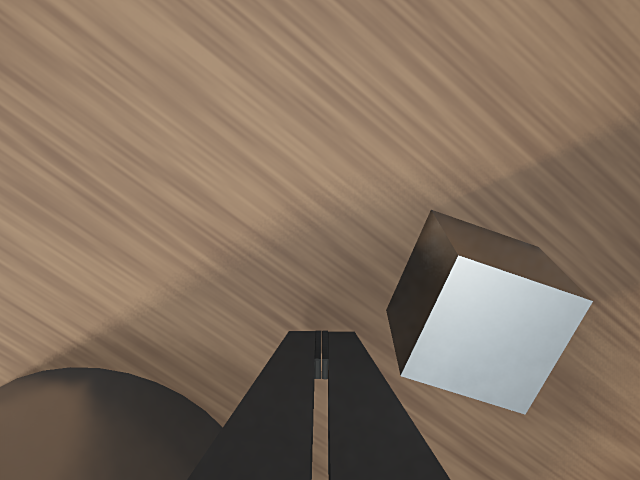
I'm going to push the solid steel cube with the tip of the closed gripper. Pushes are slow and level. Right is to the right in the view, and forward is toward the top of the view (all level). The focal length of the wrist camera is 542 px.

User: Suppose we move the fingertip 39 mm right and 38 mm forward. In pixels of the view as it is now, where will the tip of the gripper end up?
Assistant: (470, 214)

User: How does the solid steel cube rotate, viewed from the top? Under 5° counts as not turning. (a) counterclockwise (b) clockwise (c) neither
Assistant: b
